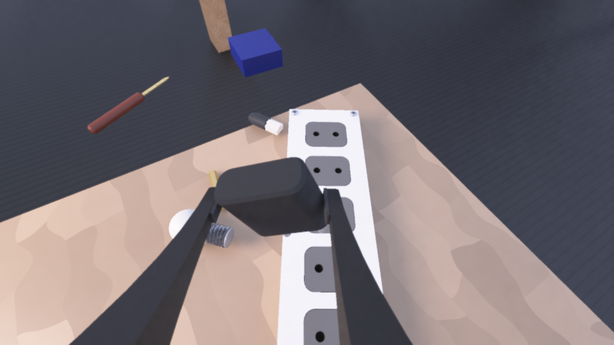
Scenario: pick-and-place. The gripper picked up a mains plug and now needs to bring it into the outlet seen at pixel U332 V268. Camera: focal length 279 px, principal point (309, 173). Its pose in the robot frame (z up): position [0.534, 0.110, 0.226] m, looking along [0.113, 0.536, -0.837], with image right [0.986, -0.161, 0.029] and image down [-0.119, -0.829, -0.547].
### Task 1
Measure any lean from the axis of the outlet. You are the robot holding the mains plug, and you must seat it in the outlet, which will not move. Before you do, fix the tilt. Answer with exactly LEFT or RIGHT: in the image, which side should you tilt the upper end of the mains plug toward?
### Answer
RIGHT
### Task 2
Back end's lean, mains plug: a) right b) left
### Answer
b
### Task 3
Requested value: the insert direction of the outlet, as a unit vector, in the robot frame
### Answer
[0.00, 0.00, -1.00]
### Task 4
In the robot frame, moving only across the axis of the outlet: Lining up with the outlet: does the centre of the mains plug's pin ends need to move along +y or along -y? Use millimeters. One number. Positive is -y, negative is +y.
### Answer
5.0
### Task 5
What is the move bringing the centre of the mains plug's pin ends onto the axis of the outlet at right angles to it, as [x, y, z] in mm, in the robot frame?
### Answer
[20.1, -5.0, 0.0]
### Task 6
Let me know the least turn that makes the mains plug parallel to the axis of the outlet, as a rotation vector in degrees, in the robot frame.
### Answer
[3, 19, 0]
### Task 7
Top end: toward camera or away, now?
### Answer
toward
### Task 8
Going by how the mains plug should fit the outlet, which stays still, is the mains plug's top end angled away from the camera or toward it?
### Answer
The top end is angled 5 degrees toward the camera.
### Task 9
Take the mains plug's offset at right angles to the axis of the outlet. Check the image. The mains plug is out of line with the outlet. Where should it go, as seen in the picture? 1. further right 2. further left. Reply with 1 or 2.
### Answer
1
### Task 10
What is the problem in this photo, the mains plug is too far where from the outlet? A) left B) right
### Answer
A
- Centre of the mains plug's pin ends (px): (304, 231)
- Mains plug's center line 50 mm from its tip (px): (263, 185)
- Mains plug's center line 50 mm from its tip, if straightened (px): (307, 181)
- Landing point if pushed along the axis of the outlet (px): (303, 265)
